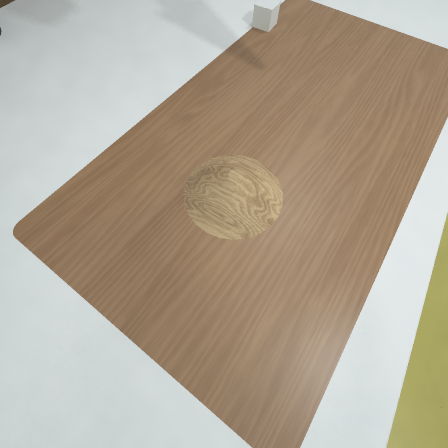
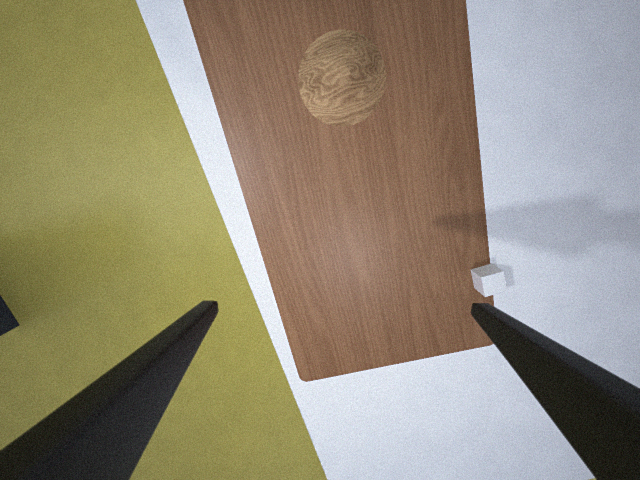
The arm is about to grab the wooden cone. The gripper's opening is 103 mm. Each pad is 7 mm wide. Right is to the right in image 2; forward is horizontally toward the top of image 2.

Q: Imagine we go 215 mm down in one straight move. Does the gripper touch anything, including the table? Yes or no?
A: Yes
